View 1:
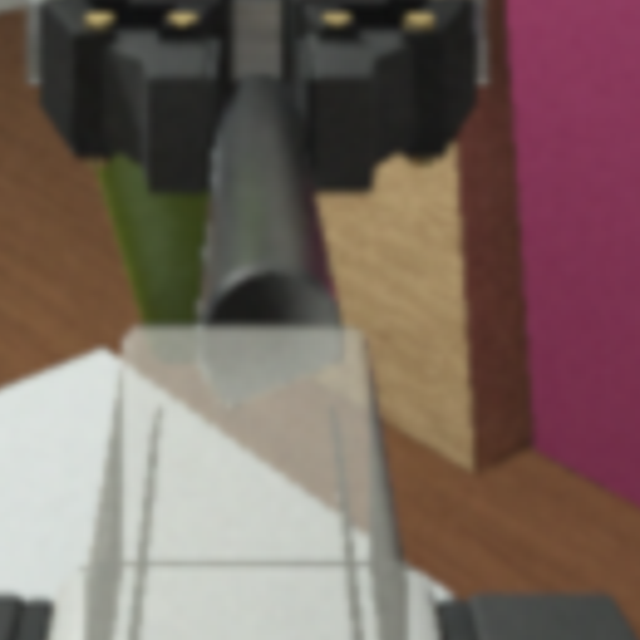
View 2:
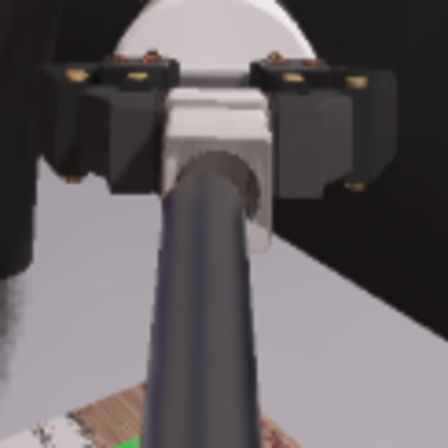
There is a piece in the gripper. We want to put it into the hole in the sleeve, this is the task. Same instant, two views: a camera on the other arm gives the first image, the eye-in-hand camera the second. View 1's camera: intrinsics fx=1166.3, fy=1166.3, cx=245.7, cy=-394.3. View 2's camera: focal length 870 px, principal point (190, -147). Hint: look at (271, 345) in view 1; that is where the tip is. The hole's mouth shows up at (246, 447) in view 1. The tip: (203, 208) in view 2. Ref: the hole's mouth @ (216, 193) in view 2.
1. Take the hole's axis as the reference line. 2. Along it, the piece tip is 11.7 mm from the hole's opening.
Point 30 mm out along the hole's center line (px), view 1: (246, 249)
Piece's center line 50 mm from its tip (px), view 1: (263, 191)
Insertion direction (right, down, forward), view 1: [0.00, 0.00, -1.00]
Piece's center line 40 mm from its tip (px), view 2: (201, 377)
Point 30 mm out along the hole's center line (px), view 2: (218, 256)
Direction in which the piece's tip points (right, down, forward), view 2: [0.02, -0.13, 0.99]
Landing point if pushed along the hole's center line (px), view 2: (204, 187)
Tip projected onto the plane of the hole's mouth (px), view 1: (274, 434)
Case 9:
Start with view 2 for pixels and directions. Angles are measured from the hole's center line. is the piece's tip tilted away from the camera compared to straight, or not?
no
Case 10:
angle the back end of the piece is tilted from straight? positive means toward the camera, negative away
-12°
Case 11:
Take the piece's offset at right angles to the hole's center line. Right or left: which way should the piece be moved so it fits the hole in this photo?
right
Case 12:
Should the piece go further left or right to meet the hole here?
right
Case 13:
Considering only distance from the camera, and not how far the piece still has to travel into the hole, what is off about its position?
It is too close to the camera
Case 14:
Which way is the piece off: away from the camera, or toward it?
toward
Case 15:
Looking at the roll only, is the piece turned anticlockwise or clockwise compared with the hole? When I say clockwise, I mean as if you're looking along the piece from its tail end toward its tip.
Clockwise
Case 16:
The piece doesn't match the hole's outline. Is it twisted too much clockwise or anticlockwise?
clockwise
